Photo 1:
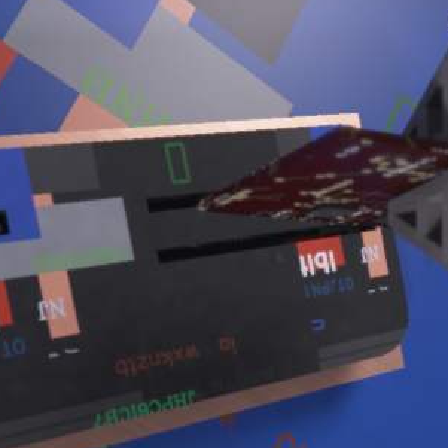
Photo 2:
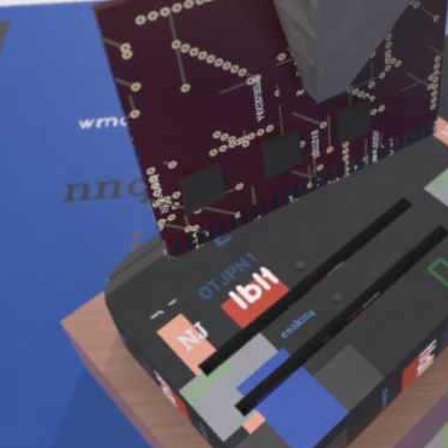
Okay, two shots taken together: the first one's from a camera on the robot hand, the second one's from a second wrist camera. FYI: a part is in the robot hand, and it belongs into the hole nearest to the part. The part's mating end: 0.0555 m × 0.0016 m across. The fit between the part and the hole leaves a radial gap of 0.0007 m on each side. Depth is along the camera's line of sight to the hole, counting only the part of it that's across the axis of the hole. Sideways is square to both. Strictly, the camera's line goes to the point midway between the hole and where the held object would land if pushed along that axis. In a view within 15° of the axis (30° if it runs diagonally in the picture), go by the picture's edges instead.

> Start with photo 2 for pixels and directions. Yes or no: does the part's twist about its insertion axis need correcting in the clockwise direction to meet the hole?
No

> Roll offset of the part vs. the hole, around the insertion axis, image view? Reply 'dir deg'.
cw 11.7

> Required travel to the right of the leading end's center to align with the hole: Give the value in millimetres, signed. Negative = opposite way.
-0.7

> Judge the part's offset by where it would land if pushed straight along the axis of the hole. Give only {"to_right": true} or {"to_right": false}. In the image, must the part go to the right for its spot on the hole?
{"to_right": false}

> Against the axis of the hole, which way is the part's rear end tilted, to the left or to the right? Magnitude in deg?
Right, 0.3°

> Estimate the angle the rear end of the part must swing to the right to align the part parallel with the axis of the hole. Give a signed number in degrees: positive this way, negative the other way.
-0.3

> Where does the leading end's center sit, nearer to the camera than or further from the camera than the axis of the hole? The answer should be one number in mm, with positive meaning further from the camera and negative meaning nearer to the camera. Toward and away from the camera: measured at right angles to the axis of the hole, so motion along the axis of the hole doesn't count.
1.1

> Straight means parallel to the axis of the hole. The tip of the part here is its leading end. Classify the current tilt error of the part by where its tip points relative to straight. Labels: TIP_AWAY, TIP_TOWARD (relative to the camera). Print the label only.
TIP_TOWARD

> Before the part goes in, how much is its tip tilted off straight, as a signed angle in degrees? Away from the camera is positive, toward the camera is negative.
-2.2°

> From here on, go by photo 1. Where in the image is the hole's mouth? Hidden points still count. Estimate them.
[274, 239]

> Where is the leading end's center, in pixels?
[332, 219]

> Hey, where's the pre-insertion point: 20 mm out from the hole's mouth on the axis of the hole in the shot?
[319, 223]

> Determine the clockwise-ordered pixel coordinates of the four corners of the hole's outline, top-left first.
[156, 249], [374, 217], [376, 230], [159, 263]

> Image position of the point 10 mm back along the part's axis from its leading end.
[359, 210]

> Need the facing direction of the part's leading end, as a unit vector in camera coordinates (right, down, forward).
[-0.42, 0.00, 0.91]

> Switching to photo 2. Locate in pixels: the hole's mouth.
[314, 278]

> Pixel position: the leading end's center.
[311, 189]

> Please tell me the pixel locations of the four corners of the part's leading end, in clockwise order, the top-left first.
[169, 253], [427, 130], [432, 135], [173, 260]

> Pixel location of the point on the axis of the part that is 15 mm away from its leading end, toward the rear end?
[307, 129]

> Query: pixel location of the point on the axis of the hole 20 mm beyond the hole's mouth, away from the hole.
[309, 218]

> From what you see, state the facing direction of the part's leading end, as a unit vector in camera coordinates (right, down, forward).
[-0.01, 0.72, 0.69]

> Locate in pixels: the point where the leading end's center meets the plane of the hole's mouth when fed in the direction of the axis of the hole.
[317, 273]

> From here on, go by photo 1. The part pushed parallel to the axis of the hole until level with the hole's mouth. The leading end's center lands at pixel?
[270, 241]

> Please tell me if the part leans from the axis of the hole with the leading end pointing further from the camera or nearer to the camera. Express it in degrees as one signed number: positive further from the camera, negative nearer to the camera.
1.9

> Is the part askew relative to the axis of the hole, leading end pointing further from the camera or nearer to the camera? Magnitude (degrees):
Further, 1.9°
